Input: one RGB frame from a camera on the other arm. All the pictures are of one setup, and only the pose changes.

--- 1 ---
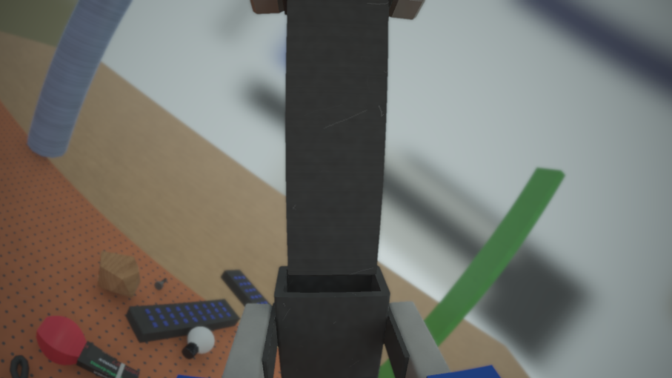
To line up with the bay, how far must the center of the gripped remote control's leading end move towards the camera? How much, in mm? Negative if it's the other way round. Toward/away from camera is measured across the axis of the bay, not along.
0
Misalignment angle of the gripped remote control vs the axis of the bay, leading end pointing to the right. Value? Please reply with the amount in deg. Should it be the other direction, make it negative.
0

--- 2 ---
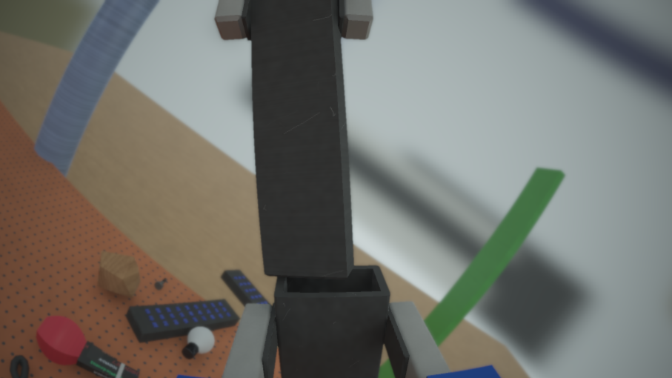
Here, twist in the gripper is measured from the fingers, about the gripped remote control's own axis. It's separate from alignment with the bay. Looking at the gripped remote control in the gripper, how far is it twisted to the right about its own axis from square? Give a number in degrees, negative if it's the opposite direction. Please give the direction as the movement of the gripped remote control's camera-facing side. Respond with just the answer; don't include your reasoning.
-18
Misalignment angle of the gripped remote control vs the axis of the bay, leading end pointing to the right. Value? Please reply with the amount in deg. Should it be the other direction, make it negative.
4

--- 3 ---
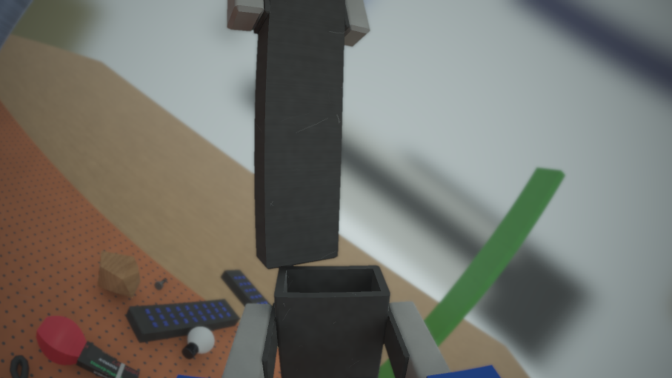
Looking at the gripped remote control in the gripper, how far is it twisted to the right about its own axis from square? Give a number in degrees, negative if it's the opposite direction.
0
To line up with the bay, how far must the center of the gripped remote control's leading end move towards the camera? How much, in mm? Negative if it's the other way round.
14
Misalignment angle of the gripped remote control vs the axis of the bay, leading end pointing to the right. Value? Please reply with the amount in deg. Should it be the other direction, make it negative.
-1

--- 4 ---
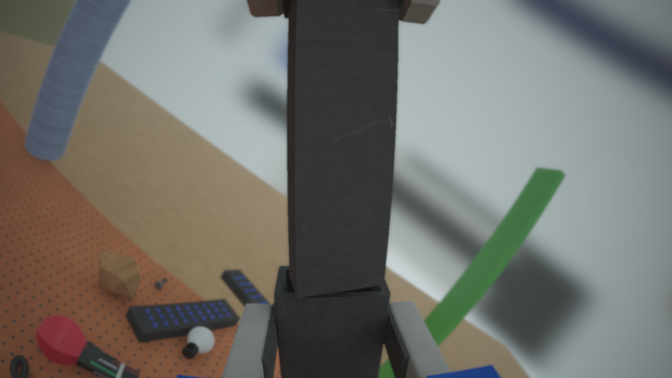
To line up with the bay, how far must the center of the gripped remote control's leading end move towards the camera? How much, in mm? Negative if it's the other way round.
-6
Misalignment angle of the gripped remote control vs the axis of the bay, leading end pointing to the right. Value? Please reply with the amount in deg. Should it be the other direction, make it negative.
0

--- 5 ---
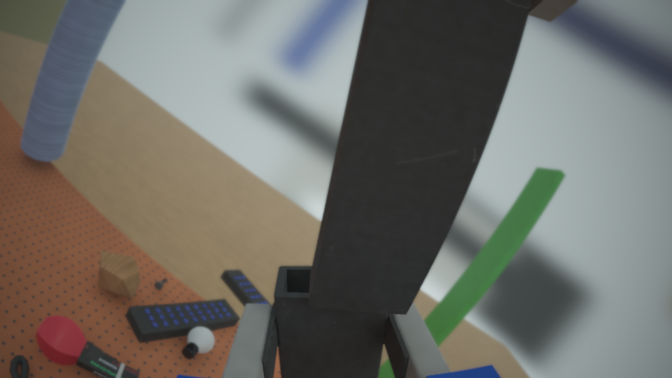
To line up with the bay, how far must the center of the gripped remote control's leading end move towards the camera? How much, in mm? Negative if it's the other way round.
-17
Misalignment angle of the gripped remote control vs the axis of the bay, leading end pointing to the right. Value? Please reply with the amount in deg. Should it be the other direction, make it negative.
-10

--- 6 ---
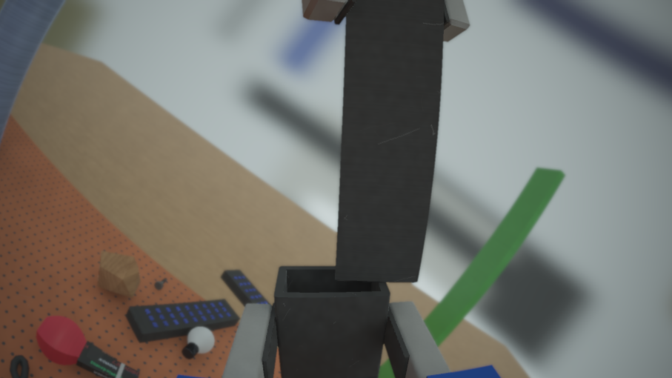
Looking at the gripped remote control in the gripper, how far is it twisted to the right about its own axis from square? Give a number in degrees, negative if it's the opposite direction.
-22
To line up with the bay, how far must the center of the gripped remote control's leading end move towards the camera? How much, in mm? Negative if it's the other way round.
5
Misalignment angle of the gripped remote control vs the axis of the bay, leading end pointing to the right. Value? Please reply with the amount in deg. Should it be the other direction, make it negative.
-1

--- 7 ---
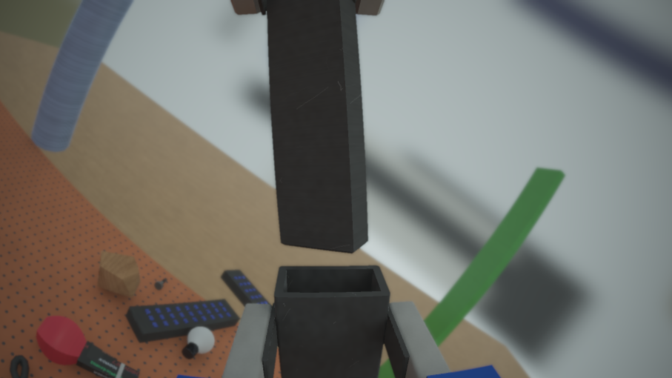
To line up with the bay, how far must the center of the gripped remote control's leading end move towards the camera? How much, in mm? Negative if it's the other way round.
7
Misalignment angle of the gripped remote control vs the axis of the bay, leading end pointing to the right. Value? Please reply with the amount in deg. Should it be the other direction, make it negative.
4

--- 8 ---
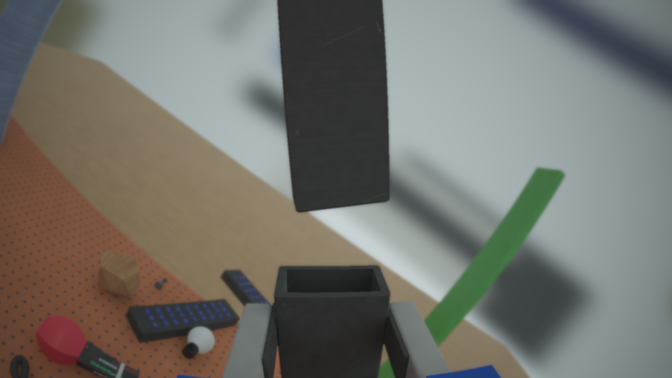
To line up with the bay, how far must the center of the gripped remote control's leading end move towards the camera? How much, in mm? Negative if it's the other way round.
0
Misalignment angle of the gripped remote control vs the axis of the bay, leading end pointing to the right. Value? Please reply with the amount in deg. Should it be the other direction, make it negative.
4
